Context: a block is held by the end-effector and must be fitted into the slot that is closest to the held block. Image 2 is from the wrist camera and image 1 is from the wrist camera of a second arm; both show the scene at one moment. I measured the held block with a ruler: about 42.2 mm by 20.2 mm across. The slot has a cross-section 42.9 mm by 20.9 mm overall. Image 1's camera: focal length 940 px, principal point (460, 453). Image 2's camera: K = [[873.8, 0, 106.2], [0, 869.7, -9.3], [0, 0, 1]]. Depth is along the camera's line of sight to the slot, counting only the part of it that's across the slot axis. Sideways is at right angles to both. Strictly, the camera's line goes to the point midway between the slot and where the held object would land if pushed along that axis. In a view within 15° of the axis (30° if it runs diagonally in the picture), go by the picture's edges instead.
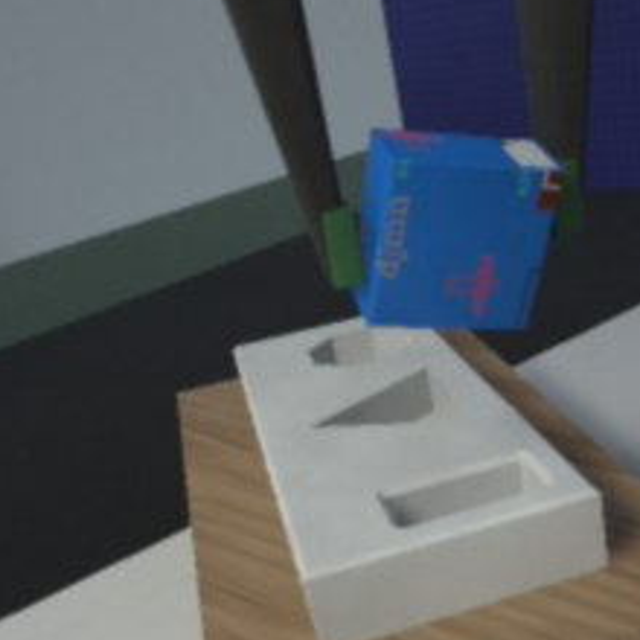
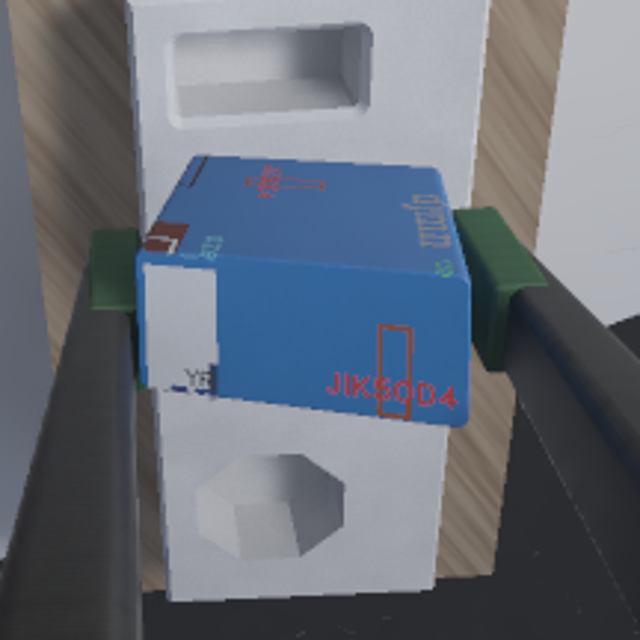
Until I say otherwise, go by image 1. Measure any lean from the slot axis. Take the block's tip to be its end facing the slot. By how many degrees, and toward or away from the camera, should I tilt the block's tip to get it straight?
11 degrees, toward the camera.

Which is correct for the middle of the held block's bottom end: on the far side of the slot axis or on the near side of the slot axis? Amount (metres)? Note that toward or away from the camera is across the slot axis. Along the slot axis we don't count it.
Far side, 0.001 m

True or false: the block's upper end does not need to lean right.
true

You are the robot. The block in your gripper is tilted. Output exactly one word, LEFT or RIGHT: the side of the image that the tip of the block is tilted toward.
LEFT

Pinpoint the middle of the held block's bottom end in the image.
(438, 309)

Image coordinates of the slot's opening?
(464, 487)

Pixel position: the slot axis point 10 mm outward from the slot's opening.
(458, 455)

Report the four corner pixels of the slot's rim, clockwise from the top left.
(381, 492), (522, 453), (549, 482), (399, 525)

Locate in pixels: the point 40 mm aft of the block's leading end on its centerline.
(467, 155)

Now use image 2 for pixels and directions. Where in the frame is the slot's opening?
(268, 77)

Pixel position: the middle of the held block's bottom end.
(311, 216)

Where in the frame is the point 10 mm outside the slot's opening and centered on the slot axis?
(276, 98)

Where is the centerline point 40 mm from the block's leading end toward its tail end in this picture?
(295, 330)

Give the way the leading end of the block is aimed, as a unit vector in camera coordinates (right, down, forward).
[0.27, -0.13, 0.95]

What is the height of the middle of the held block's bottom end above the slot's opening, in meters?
0.052 m

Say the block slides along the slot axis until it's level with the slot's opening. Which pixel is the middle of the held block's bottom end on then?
(262, 79)

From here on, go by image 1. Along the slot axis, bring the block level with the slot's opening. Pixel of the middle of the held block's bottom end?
(468, 485)
